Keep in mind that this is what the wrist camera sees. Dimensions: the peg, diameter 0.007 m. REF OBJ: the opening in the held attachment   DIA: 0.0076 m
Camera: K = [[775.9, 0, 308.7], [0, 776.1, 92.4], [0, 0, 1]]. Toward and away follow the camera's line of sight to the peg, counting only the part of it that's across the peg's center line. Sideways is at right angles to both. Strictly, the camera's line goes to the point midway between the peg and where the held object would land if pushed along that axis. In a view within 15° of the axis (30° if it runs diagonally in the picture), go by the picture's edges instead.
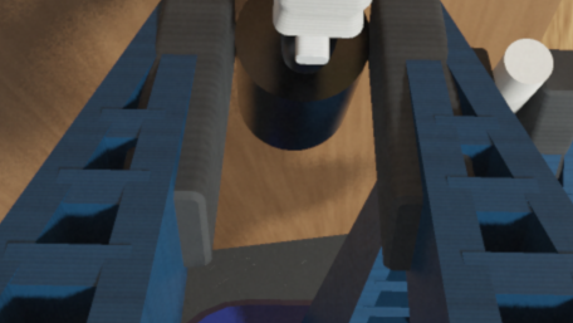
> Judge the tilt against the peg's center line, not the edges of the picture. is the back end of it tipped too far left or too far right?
right
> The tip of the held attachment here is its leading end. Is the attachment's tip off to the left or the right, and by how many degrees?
The left, 3°
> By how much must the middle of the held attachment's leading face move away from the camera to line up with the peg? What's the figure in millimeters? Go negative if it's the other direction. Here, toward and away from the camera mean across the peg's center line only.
19.2
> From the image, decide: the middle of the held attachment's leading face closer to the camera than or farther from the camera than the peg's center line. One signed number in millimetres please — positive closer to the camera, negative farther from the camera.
19.2
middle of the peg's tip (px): (528, 61)
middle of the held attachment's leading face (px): (293, 97)
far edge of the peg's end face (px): (536, 40)
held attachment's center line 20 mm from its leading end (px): (302, 44)
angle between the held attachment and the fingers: 61 degrees
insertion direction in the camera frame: [-0.02, 0.32, 0.95]
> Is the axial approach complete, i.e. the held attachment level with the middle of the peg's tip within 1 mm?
yes
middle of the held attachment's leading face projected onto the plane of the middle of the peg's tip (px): (293, 99)
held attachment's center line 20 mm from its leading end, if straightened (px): (292, 44)
